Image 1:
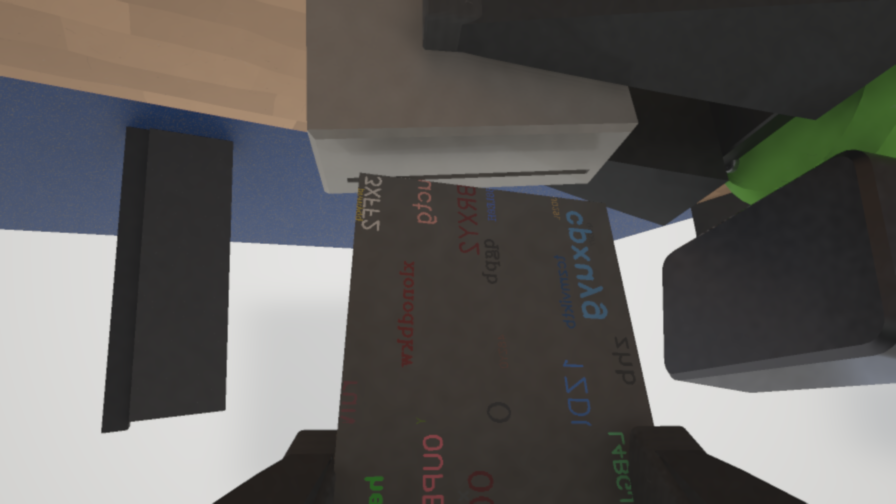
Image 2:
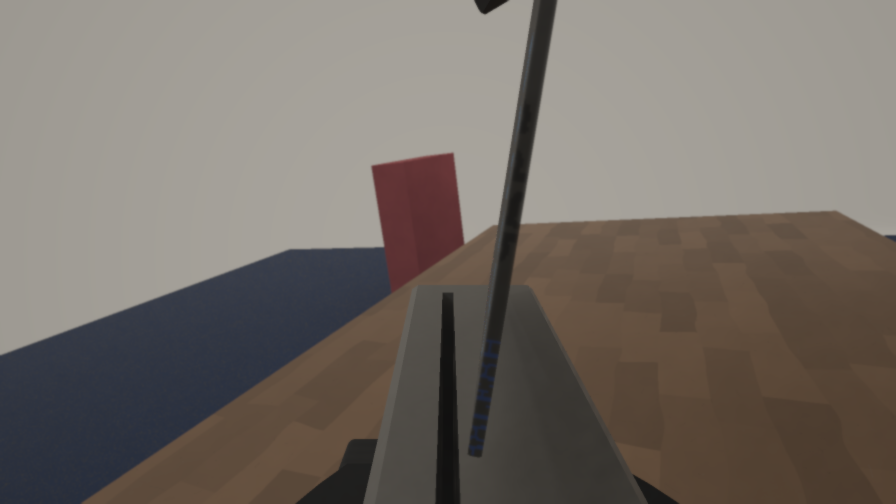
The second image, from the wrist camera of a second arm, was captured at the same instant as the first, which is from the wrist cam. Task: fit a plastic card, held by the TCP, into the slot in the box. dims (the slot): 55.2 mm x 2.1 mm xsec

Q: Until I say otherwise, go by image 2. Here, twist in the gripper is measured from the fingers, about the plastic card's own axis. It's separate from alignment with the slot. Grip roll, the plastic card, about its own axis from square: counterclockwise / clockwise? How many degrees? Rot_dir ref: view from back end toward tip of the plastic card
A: 15 deg clockwise

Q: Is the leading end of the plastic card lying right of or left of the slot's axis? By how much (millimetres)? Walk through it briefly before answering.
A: Tip at (486,329), slot at (447,365)
Gap along the axis ≈ 6.0 mm
Pushed straight in, it lands at (485,373)
Its miss has a component of 37.9 px right
Scale that way ≈ 7.9 px/mm
Offset = 37.9 / 7.9 = 4.8 mm
Answer: 4.8 mm right

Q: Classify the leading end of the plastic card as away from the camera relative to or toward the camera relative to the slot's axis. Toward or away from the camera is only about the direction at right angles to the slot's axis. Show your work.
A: Image 2: tip at (486,329), slot at (447,365)
Image 1: tip at (489,189), slot at (472,175)
Let g be the gap along the axis, d the offset away from image 2's camera, and s the offset to the right in image 2
s ≈ 4.8 mm
In image 2 it looks 4.3 mm out along the axis: 0.88 g + 0.48 d - 0.02 s = 4.3
In image 1 it looks 3.1 mm across the axis (right is positive): -0.96 d + 0.28 s = 3.1
Solving: g = 6.0 mm, d = -1.8 mm
Answer: toward

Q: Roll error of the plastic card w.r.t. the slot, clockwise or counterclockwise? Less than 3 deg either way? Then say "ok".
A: clockwise

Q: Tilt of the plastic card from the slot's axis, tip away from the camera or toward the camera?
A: toward

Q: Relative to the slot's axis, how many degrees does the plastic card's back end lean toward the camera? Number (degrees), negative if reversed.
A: -6
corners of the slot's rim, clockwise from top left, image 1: (348,177), (588,169), (585,173), (349,182)
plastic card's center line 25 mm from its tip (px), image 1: (497,299)
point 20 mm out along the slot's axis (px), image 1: (484,259)
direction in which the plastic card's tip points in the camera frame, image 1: [-0.02, -0.88, 0.47]
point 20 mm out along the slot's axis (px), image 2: (447,211)
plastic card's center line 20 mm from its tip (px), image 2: (513,162)
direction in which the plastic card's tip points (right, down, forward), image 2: [-0.14, 0.98, 0.15]
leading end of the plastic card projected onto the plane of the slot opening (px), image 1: (485,164)

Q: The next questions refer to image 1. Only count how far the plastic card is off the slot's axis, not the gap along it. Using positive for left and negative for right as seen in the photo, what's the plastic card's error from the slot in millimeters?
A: -3.1 mm
